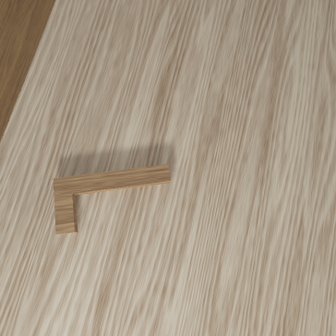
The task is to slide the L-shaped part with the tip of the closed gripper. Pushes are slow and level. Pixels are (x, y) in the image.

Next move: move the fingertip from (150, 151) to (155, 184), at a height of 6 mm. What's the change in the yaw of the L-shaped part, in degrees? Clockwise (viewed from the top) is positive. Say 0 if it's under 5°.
19

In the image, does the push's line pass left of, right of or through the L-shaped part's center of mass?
Right of it
